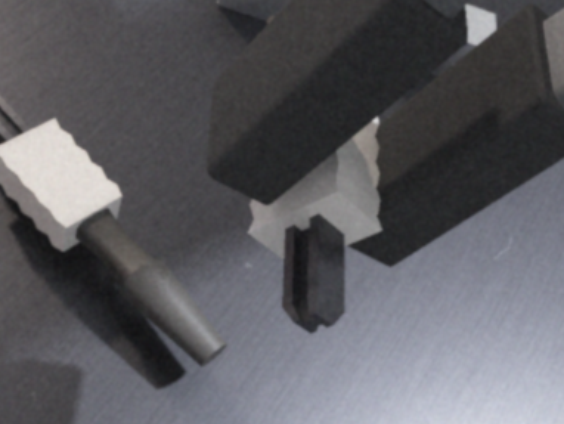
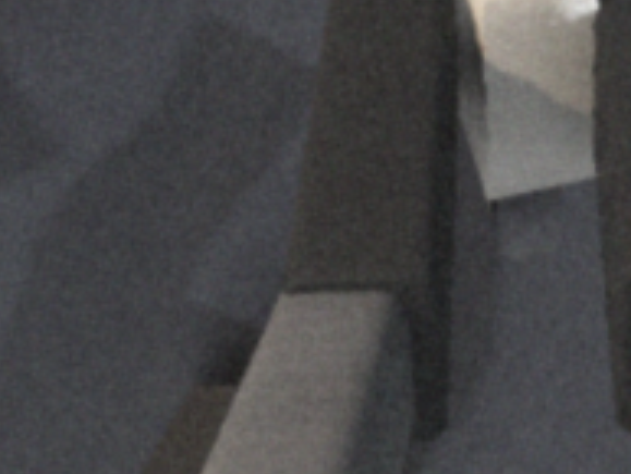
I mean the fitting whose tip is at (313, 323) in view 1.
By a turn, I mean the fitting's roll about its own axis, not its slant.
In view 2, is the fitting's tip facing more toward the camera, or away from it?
Away
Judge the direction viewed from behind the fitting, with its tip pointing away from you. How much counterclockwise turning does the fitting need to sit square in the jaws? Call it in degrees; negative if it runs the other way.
-14
